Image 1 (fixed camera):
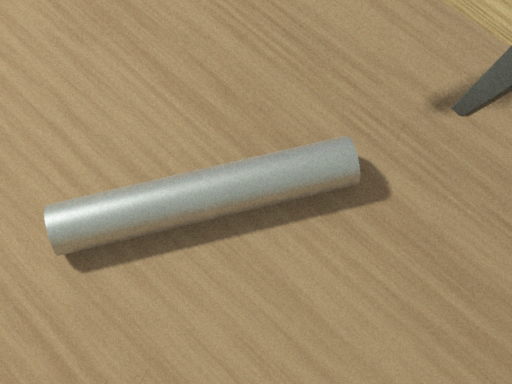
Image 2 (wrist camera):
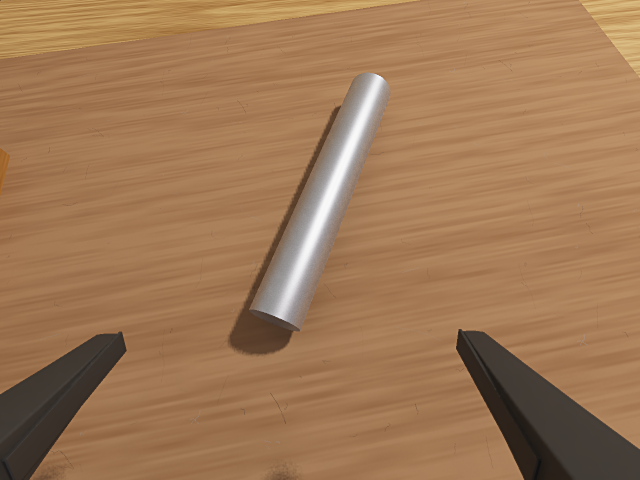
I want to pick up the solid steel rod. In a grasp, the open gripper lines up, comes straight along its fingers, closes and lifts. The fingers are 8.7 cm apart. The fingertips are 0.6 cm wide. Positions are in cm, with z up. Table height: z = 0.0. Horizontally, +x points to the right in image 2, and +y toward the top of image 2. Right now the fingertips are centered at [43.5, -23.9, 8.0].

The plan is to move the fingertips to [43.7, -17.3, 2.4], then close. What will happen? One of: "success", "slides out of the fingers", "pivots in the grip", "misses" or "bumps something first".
slides out of the fingers

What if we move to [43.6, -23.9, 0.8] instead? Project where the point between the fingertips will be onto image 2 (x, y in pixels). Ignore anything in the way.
[306, 365]

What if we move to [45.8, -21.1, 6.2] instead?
[363, 263]

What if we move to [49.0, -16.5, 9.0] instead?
[464, 94]

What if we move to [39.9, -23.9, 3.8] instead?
[203, 358]
